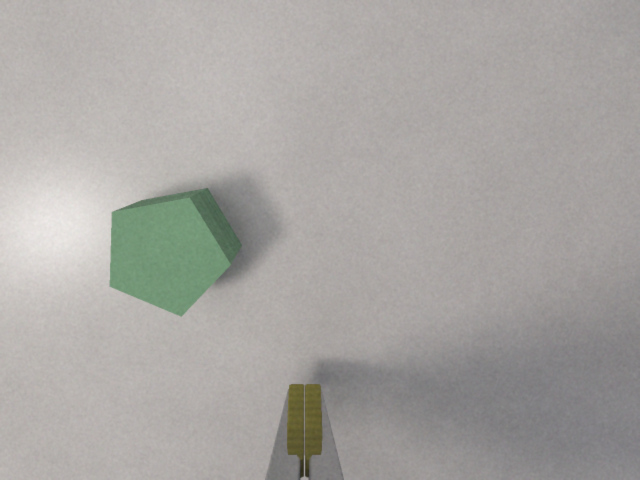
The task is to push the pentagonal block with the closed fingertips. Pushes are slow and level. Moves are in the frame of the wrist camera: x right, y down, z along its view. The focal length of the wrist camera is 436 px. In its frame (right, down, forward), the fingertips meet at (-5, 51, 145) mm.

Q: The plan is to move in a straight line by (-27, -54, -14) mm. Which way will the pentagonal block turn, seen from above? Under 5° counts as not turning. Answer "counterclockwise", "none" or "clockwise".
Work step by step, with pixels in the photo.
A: The push goes from (304, 392) to (214, 228).
In the photo, it goes mostly up.
The center of mass is at (176, 246).
The push's line passes right of the center of mass.
Pushing up, right of the center of mass, turns it counterclockwise.
Answer: counterclockwise

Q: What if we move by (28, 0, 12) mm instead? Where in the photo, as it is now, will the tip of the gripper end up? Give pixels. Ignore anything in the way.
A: (384, 381)
